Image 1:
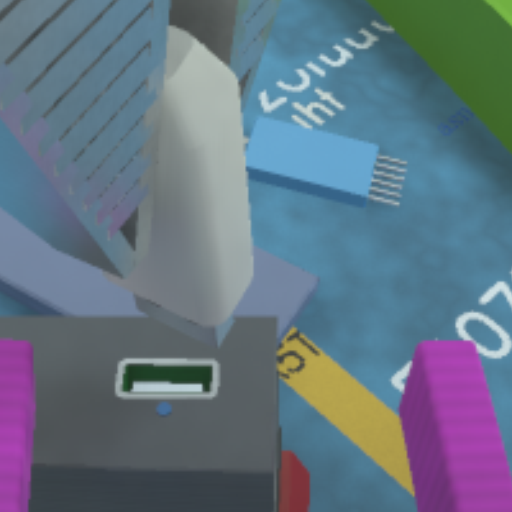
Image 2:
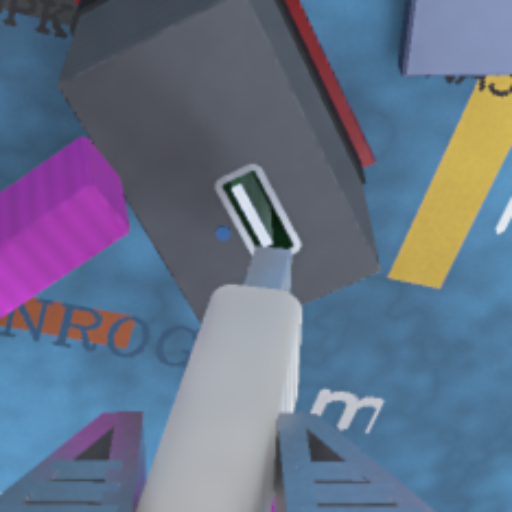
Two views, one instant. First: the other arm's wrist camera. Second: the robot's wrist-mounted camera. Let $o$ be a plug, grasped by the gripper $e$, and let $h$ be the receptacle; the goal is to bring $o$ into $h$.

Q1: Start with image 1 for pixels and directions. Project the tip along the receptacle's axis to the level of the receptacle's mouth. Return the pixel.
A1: (192, 379)

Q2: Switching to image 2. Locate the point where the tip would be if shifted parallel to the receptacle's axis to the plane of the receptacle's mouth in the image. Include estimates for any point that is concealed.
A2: (269, 237)

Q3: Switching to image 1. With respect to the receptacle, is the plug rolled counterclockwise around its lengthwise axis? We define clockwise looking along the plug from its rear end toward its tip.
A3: no

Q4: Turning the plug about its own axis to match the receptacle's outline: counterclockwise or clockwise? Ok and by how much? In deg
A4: counterclockwise, 28 degrees

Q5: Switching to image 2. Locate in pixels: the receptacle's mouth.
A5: (258, 216)

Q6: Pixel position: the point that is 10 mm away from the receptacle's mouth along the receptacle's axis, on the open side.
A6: (260, 251)

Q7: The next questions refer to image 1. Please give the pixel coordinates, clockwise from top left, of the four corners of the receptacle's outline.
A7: (124, 364), (213, 364), (211, 393), (121, 392)

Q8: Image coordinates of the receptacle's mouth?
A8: (167, 378)

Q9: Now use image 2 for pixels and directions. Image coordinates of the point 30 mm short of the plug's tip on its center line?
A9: (226, 449)

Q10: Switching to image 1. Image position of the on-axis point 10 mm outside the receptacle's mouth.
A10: (161, 333)

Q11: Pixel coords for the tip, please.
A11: (185, 315)

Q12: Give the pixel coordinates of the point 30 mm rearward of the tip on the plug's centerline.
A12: (161, 187)

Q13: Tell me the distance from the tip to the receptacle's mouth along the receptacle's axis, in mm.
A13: 13.8 mm

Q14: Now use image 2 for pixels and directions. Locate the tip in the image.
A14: (272, 288)

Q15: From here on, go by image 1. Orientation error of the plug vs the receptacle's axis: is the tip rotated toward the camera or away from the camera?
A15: away

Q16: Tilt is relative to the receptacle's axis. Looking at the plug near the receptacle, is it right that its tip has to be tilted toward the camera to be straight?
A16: Yes

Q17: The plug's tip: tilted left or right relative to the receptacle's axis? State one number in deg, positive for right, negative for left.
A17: 2

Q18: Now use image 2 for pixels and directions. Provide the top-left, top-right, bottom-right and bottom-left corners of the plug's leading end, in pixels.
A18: (255, 244), (292, 248), (288, 329), (253, 325)

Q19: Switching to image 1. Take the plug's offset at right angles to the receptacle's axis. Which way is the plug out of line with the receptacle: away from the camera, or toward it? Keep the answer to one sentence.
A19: It is out of line toward the camera.

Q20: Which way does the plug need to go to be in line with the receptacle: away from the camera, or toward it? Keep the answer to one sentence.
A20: It needs to go away from the camera.
